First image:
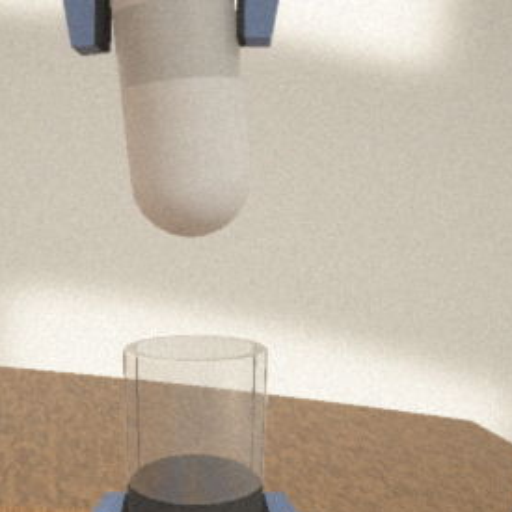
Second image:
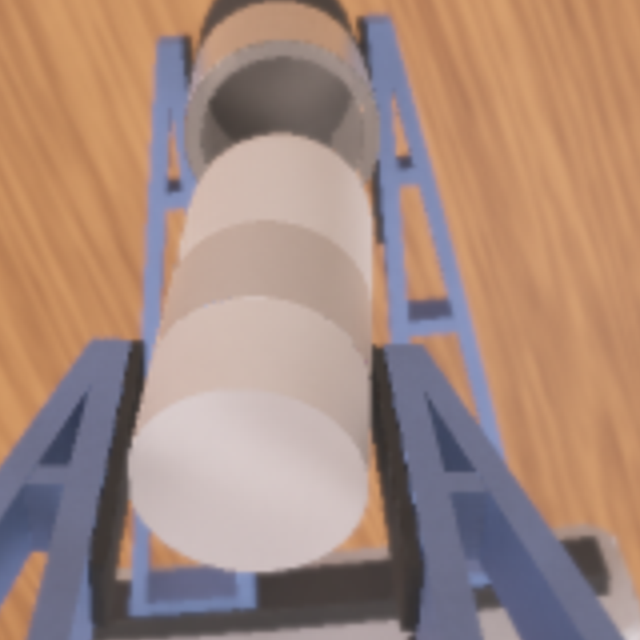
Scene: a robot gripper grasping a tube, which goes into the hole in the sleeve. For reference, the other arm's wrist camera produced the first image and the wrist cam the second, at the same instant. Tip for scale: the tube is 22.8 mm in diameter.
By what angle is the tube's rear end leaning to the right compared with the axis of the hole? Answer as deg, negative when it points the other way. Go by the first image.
-5.2
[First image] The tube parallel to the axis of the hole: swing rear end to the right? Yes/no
yes
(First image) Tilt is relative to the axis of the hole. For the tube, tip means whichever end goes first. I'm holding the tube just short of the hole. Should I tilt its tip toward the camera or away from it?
Toward the camera.
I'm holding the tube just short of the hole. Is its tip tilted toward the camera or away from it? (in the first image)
Away from the camera.
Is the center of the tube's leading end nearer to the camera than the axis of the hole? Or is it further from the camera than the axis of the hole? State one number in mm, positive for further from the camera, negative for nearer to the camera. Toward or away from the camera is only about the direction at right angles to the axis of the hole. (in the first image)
1
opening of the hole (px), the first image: [195, 346]
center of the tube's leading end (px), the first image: [195, 235]
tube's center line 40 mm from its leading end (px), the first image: [176, 33]
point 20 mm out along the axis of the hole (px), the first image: [195, 246]
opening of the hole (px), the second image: [282, 136]
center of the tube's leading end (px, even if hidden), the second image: [285, 183]
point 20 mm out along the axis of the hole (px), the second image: [285, 181]
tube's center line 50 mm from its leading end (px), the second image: [254, 422]
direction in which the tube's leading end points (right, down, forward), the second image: [0.10, -0.51, 0.85]
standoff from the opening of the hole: 22 mm
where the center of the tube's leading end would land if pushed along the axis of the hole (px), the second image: [282, 133]
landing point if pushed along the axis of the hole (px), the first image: [195, 346]
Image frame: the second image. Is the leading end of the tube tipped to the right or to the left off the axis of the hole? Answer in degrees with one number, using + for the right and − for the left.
4.9
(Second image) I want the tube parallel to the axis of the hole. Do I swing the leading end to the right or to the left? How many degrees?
left, 4.9°
